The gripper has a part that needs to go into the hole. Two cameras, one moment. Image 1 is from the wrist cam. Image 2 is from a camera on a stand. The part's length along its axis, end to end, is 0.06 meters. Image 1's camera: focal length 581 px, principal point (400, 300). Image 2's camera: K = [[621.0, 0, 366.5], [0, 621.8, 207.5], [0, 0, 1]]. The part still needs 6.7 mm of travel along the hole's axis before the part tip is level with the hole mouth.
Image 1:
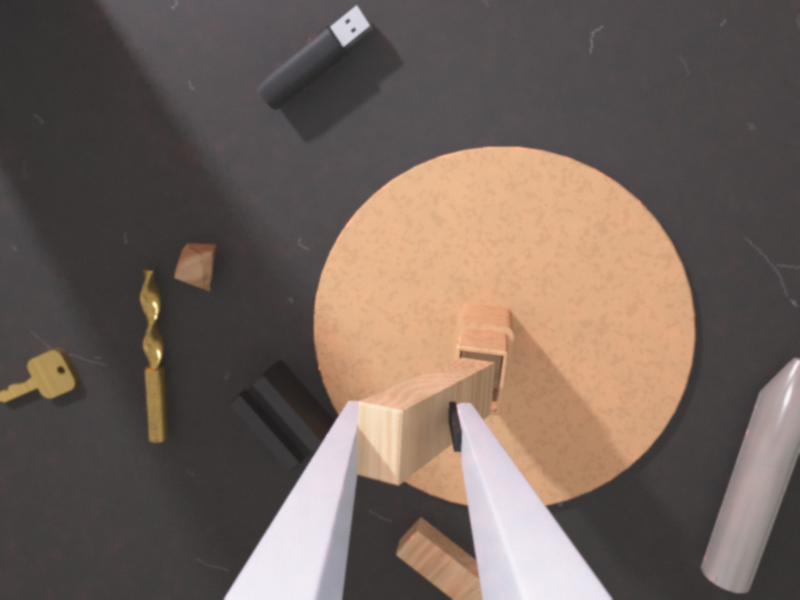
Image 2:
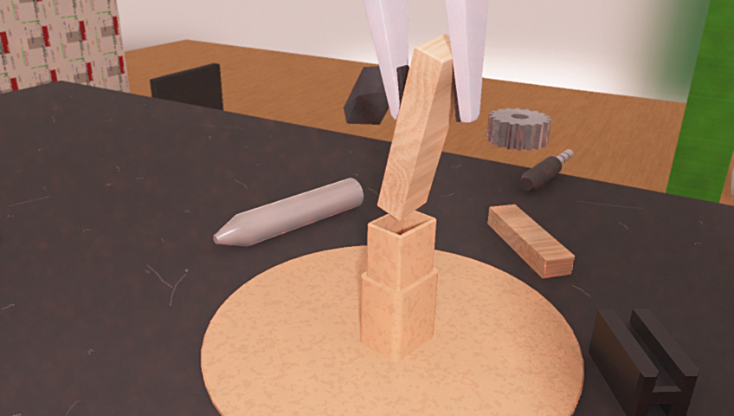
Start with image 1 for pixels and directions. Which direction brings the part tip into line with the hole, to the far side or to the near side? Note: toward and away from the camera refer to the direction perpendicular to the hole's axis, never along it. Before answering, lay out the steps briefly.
Image 1: tip at (476, 385), hole at (478, 381)
Image 2: tip at (401, 204), hole at (402, 220)
Let g be the gap along the axis, d the offset away from image 1's camera, and s the offset to the right in image 1
s ≈ -0.4 mm
In image 1 it looks 1.2 mm out along the axis: 0.35 g + 0.94 d = 1.2
In image 2 it looks 5.5 mm out along the axis: 0.9 g + 0.34 d + 0.27 s = 5.5
Solving: g = 6.7 mm, d = -1.2 mm
Answer: far side
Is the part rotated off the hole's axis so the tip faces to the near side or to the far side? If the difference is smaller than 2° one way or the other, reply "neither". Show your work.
Tip at (476, 385)
50 mm back along its center line: (399, 430)
If it were straight, that would be at (467, 471)
The difference has a component of 24.4 px to the near side
At about 4.36 px/mm, that's 24.4 / 4.36 = 5.6 mm
Its back end leans asin(5.6 / 50) = 6° that way, so its tip points to the far side
Answer: far side
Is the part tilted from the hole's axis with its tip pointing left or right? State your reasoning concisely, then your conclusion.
Tip at (476, 385)
50 mm back along its center line: (399, 430)
If it were straight, that would be at (467, 471)
The difference has a component of 71.9 px left
At about 4.77 px/mm, that's 71.9 / 4.77 = 15.1 mm
Its back end leans asin(15.1 / 50) = 18° that way, so its tip points right
Answer: right
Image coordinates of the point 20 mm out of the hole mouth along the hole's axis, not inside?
(475, 407)
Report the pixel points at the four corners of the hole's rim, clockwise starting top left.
(460, 350), (503, 355), (496, 412), (454, 406)
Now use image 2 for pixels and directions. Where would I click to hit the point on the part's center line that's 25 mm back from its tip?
(417, 146)
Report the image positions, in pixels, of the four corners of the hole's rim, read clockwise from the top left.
(371, 223), (404, 207), (432, 218), (400, 235)
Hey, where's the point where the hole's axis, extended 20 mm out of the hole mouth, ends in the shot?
(404, 167)
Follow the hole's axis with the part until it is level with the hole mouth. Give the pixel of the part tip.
(401, 222)
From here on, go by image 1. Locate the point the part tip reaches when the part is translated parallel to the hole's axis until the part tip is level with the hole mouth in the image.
(477, 377)
